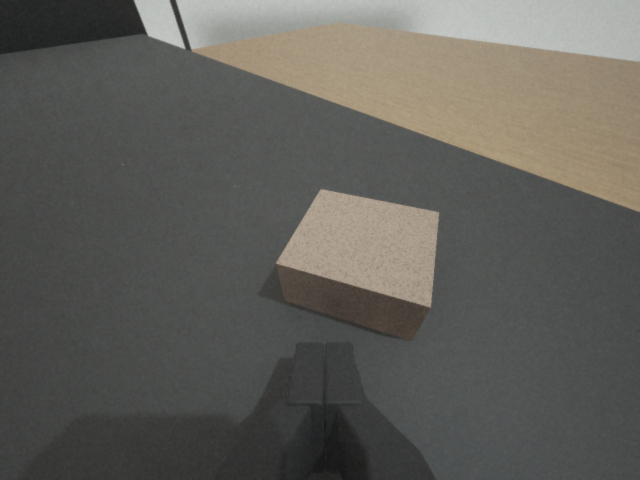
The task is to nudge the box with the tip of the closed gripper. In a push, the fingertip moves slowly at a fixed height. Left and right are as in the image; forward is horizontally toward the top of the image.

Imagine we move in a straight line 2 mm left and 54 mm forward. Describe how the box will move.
It slides, and turns clockwise by about 25° (seen from above).

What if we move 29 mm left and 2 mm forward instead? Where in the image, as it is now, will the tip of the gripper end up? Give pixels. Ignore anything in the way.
(253, 365)

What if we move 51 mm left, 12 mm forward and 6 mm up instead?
(204, 336)
